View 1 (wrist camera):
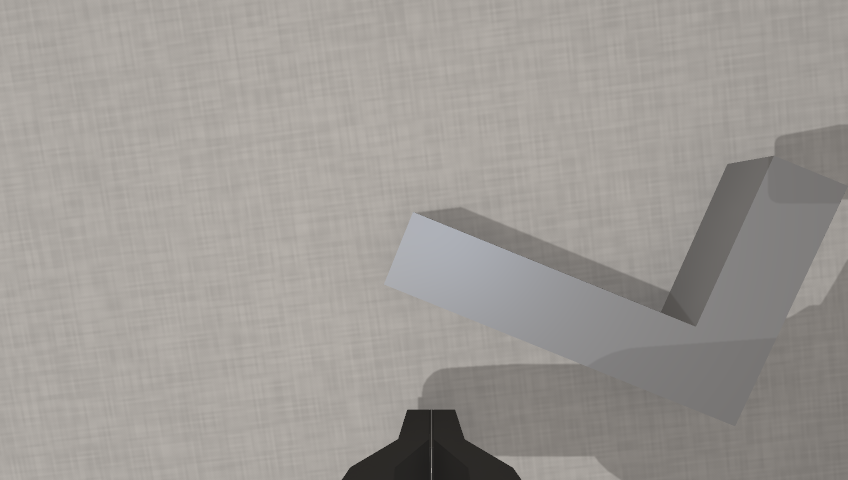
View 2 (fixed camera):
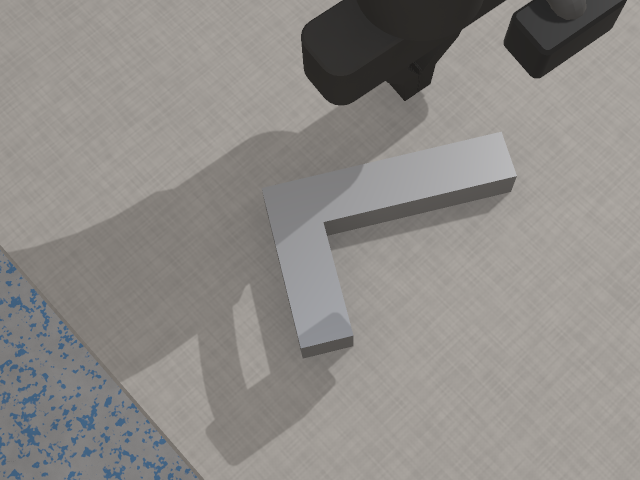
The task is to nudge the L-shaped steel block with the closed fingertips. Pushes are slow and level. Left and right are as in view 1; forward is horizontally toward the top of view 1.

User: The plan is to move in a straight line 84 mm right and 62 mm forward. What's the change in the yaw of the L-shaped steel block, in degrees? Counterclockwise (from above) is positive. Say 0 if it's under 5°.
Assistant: 0

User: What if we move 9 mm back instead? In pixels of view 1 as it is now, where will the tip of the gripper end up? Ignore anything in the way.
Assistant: (431, 451)

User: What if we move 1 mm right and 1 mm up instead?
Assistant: (434, 431)
